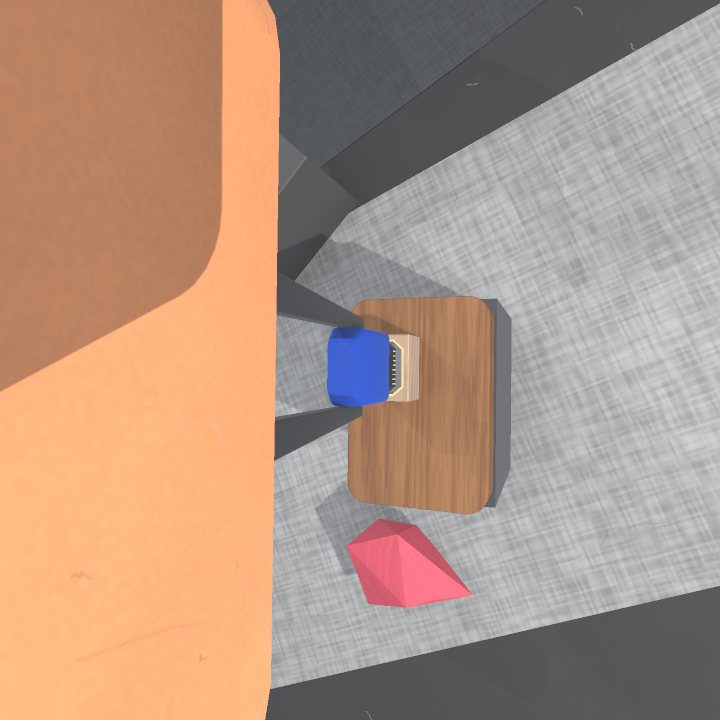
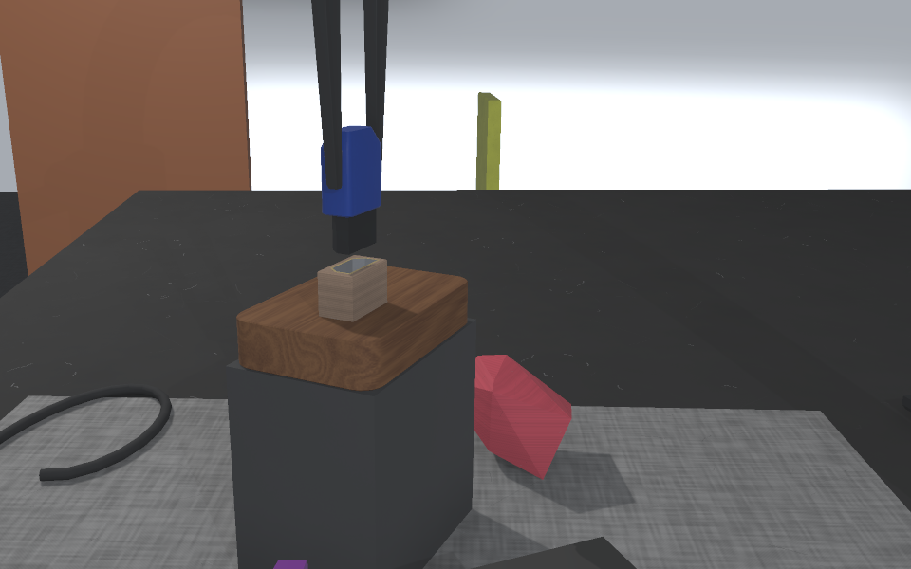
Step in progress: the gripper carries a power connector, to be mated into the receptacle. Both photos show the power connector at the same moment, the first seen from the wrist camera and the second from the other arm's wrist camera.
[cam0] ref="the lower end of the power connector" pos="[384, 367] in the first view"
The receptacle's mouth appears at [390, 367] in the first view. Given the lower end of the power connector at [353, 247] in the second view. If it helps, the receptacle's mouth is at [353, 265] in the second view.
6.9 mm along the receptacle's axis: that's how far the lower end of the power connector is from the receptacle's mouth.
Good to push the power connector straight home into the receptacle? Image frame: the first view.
Yes. It's lined up and straight, so guide it straight in.
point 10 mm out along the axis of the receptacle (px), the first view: [382, 367]
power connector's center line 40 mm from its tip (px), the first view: [346, 366]
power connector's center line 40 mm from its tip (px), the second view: [351, 140]
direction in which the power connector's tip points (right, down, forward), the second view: [-0.01, 0.96, 0.29]
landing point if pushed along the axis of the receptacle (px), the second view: [353, 265]
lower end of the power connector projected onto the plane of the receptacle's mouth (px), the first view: [390, 367]
